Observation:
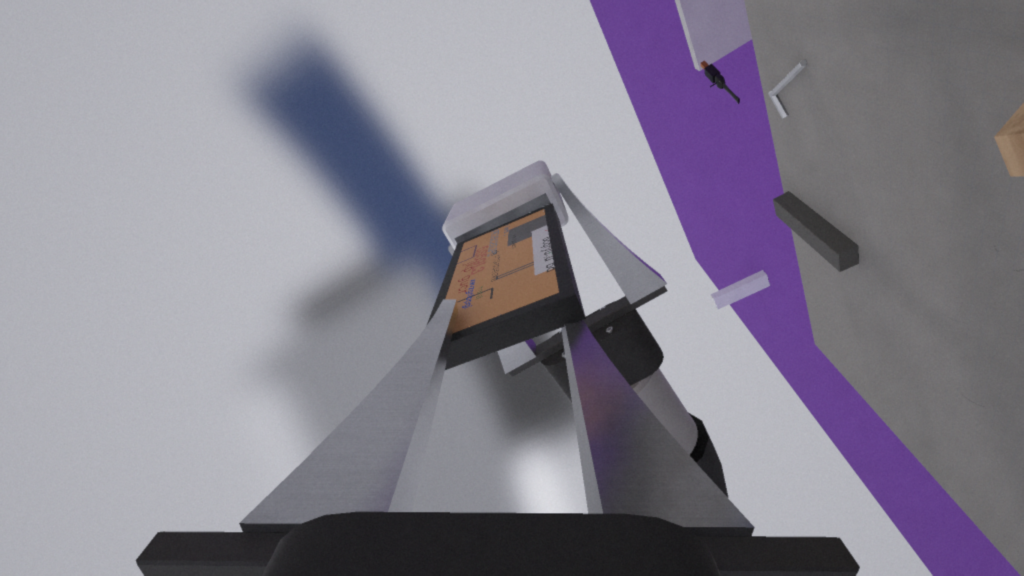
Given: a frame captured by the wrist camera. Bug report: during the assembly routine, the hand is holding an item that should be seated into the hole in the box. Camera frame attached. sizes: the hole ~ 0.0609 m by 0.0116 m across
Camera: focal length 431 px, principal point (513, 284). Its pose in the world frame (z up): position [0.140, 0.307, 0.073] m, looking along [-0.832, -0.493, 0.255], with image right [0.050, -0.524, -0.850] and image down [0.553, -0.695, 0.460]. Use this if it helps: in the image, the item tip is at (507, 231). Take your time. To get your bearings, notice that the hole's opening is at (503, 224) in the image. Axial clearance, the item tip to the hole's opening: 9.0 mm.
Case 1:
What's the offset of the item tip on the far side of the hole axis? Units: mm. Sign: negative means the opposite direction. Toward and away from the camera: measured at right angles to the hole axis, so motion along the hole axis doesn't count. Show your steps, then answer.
Tip at (507, 231), hole at (503, 224)
Gap along the axis ≈ 9.0 mm
Pushed straight in, it lands at (507, 226)
Its miss has a component of 1.7 px away from the camera
Scale that way ≈ 1.62 px/mm
Offset = 1.7 / 1.62 = 1.0 mm
Final answer: 1.0

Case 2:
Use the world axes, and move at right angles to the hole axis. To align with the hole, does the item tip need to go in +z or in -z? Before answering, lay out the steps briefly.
Move right ≈ -2.8 mm, along [0.08, -0.60, -0.79]
Move away from the camera ≈ -1.1 mm, along [0.13, -0.78, 0.61]
z: -2.8 × -0.79 + -1.1 × 0.61 = 1.5 mm
Final answer: +z

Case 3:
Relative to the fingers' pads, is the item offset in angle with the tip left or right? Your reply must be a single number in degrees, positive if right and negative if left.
0

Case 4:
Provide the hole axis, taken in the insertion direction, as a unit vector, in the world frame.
[-0.99, -0.15, 0.02]

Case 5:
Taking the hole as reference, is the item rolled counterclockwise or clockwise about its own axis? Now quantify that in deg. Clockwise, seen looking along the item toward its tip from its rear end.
3° clockwise

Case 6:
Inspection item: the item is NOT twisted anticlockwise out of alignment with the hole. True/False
True

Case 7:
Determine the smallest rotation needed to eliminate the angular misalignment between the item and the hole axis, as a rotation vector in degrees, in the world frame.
[0, 0, 0]

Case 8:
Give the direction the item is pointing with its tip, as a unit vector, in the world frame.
[-0.99, -0.15, 0.02]

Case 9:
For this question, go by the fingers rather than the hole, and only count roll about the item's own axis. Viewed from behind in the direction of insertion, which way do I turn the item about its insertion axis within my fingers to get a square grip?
Clockwise

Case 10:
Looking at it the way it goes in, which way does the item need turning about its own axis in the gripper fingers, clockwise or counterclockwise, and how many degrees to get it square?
24° clockwise

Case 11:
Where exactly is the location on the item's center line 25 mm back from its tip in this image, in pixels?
(506, 247)

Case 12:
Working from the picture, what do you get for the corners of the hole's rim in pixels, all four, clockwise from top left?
(454, 238), (545, 192), (554, 210), (463, 254)

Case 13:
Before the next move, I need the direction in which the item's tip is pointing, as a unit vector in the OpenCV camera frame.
[0.01, -0.44, 0.90]
